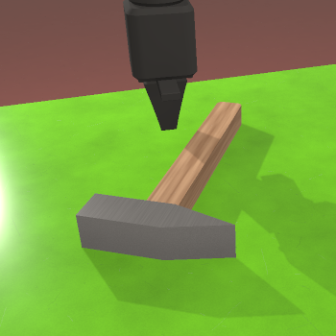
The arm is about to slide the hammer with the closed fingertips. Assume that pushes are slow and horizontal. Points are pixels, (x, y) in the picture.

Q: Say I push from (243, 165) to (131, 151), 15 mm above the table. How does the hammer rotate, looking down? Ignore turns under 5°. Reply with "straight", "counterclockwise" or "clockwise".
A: counterclockwise
